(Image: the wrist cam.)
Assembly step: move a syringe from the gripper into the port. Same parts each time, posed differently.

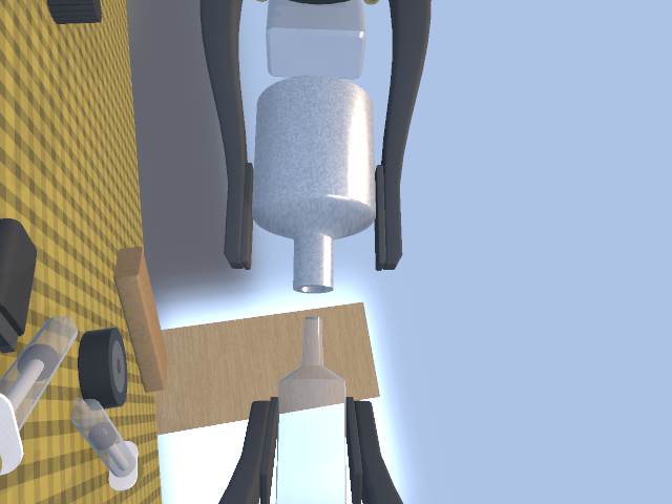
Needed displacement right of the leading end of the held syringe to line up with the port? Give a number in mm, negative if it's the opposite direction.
0

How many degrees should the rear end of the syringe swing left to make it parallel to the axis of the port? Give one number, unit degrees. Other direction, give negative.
0

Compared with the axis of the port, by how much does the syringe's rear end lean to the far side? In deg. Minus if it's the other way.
0

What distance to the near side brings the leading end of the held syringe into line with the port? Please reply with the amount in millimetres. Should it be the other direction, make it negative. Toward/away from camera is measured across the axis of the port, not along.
0

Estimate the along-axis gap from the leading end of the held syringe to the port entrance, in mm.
6

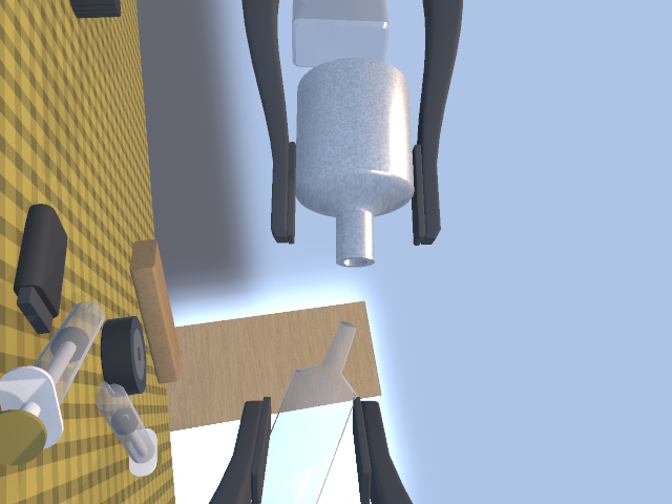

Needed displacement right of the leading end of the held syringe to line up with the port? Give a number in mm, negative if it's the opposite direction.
2

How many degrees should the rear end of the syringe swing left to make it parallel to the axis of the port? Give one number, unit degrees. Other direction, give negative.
-21

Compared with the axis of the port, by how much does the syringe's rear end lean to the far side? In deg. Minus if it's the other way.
-3

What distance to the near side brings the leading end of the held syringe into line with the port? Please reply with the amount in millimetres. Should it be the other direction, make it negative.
-3

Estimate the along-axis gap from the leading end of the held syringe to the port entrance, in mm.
15

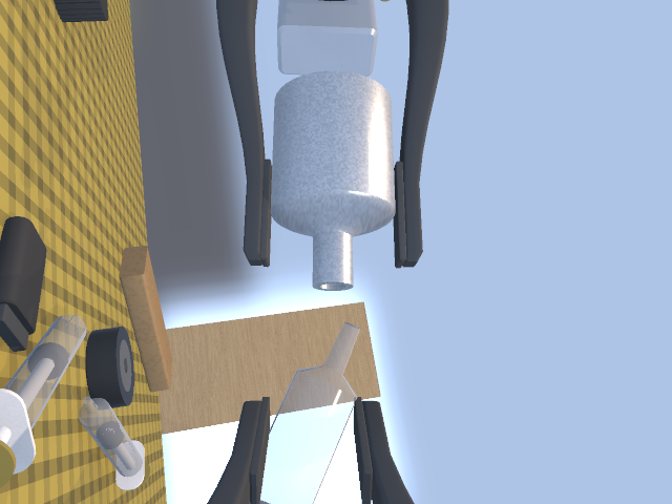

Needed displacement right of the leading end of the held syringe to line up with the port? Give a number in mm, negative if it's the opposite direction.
-4

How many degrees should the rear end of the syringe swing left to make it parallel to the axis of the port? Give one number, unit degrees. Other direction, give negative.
-24

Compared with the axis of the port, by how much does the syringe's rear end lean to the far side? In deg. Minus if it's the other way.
2

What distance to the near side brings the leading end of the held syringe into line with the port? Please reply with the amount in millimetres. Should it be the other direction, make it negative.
0

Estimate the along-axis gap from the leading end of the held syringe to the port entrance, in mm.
8

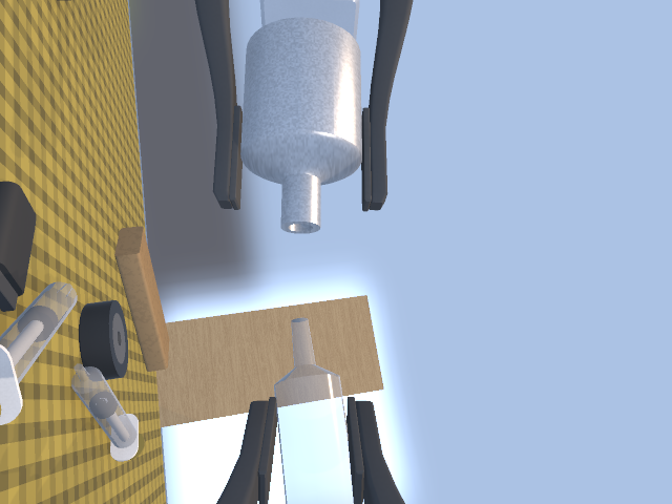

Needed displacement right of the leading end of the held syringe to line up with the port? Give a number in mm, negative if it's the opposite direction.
0

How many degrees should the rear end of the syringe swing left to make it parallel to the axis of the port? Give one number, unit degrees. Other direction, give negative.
8

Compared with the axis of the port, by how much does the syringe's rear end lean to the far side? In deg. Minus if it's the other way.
-6

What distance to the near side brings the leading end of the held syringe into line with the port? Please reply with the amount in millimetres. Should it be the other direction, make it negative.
3

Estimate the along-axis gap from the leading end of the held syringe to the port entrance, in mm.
20

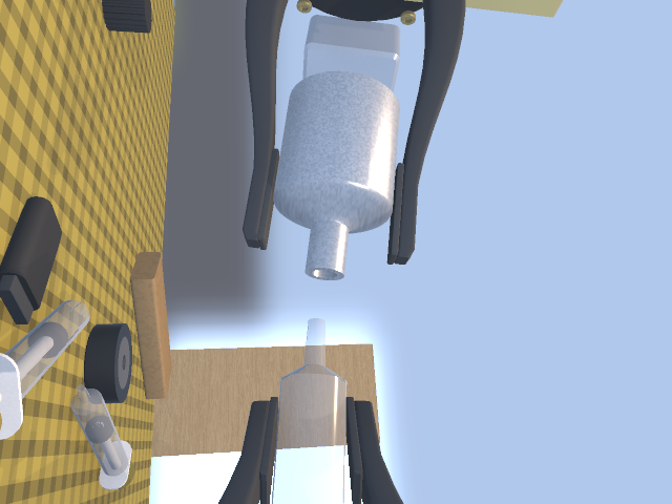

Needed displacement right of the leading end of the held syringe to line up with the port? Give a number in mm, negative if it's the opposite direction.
1

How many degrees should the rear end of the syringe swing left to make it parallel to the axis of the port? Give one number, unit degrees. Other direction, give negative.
4

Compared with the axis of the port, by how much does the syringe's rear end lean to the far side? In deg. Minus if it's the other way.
-5

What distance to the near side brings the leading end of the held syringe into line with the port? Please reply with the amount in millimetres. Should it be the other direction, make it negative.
2

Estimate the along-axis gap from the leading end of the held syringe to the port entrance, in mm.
10
